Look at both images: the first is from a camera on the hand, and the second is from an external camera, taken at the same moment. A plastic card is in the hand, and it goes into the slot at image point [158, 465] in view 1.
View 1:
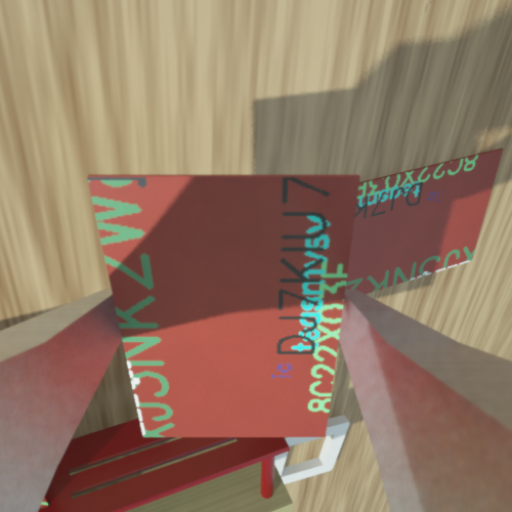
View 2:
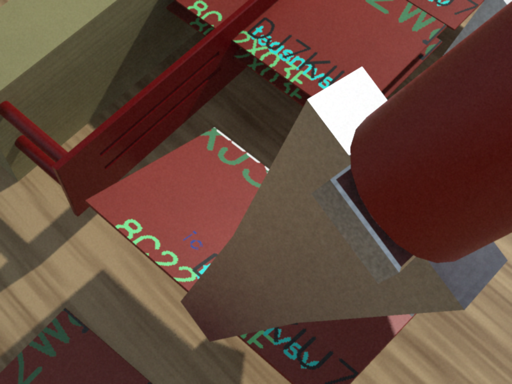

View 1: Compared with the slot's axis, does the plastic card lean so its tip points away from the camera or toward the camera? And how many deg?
0°

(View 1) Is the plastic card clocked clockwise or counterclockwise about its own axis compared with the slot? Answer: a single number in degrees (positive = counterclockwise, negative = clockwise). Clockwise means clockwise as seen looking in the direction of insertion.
-22

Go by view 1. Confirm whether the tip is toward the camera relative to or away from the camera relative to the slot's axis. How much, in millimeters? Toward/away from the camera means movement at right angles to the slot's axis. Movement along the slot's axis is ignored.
toward, 8.8 mm

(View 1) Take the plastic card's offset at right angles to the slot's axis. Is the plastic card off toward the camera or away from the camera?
toward the camera
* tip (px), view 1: (234, 436)
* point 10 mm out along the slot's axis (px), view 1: (154, 447)
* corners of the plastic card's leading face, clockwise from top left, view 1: (148, 435), (320, 435), (320, 437), (148, 437)
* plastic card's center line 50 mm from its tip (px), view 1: (229, 310)
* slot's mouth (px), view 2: (161, 102)
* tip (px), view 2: (154, 161)
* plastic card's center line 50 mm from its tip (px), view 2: (280, 264)
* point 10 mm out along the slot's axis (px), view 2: (183, 118)
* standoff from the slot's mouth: 21.6 mm
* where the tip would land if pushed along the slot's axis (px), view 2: (105, 121)
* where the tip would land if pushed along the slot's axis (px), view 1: (235, 476)

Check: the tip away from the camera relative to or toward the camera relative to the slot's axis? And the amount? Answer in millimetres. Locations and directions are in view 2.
toward, 20.2 mm
